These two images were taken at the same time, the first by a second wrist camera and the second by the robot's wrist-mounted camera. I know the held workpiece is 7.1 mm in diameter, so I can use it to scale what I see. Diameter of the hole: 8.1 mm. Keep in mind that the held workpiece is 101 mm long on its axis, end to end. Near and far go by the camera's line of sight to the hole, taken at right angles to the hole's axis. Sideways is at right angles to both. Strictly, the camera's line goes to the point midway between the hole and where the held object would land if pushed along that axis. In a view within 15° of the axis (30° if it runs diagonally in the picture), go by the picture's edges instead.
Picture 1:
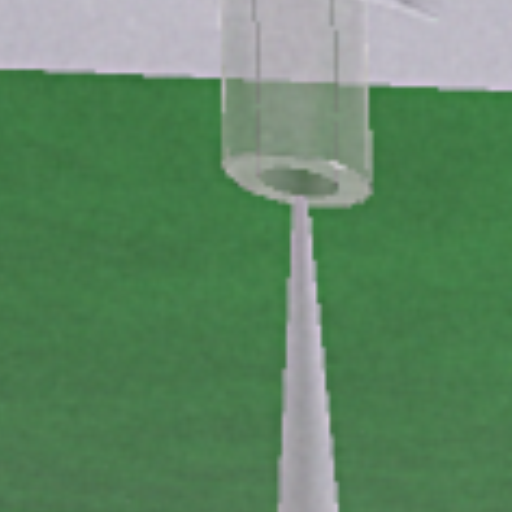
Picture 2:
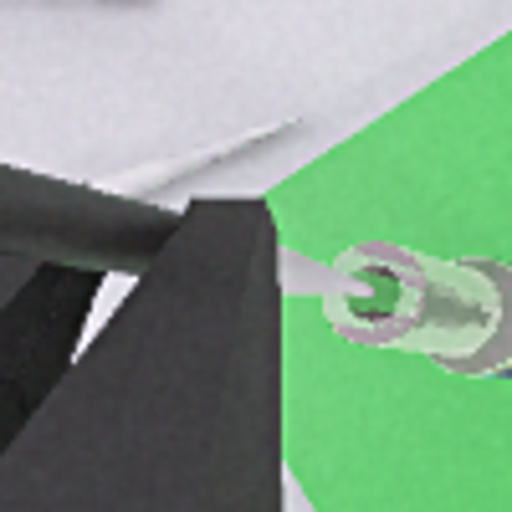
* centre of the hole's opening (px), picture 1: (299, 182)
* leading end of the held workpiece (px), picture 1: (300, 197)
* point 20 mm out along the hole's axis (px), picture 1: (303, 359)
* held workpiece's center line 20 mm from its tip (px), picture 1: (305, 373)
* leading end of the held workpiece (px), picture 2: (369, 290)
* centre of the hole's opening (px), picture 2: (372, 292)
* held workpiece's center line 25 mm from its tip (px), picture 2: (301, 275)
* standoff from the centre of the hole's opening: 1.6 mm
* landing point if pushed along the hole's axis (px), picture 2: (372, 291)
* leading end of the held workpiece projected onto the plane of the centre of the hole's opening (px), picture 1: (300, 183)
